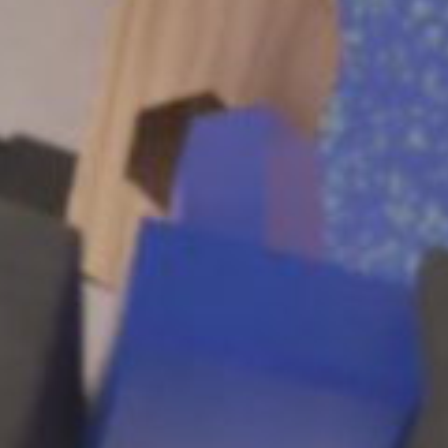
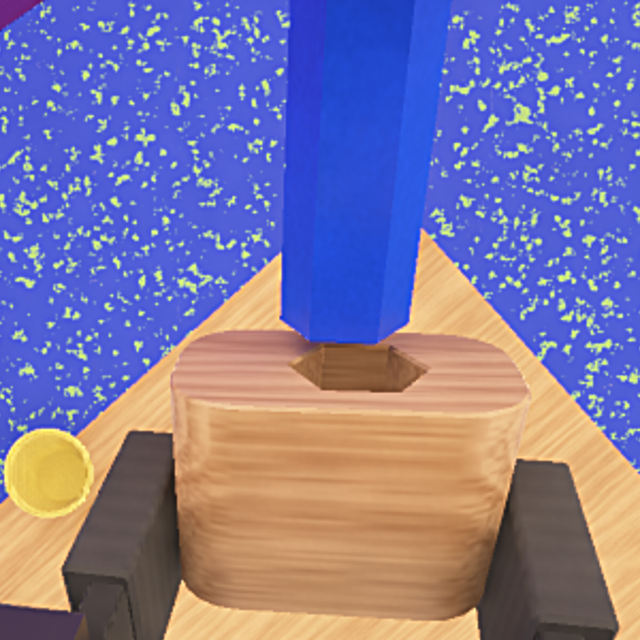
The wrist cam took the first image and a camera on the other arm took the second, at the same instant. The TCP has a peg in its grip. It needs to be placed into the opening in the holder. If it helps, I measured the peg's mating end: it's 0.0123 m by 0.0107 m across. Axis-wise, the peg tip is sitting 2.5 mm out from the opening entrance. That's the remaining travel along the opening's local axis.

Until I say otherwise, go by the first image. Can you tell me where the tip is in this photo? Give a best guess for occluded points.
[244, 165]

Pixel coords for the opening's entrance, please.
[193, 158]

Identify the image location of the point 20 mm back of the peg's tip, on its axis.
[239, 281]

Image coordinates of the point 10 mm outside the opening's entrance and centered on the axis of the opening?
[186, 209]

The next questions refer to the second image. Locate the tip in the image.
[343, 324]

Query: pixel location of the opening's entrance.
[358, 366]

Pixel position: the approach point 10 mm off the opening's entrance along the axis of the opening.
[369, 255]

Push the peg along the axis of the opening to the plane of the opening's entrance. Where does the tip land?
[341, 349]

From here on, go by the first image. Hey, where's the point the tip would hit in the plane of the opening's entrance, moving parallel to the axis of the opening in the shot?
[244, 153]

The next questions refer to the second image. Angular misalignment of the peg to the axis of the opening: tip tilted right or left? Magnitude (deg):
0 deg

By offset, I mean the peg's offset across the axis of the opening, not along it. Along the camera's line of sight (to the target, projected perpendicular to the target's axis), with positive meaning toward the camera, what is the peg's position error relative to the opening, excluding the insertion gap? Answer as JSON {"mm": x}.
{"mm": -4.1}

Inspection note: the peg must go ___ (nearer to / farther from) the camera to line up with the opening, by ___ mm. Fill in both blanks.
Nearer to, 4.1 mm

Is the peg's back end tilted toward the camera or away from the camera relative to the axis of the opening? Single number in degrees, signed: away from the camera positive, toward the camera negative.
0

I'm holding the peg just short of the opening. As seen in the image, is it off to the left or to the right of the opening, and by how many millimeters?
To the left, 1.8 mm

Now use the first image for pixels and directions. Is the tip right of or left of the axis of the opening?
Right

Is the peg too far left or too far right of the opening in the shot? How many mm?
Right, 4.4 mm

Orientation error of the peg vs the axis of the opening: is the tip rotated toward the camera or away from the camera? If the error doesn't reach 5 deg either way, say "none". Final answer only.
none

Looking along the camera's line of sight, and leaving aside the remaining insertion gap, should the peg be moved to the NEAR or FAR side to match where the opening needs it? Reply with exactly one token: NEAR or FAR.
FAR

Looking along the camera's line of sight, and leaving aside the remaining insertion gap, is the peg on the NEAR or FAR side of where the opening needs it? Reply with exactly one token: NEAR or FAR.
NEAR
